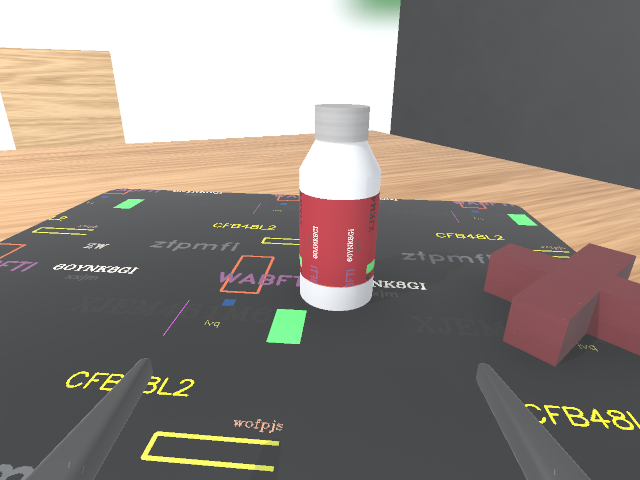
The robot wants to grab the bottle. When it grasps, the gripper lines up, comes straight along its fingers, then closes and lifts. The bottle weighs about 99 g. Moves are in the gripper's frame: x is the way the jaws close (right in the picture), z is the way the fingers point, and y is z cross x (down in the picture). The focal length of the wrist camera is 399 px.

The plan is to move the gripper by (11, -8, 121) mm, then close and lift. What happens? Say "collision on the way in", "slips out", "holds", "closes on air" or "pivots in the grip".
holds

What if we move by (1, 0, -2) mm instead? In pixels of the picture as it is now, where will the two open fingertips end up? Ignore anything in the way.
(152, 371) and (483, 376)
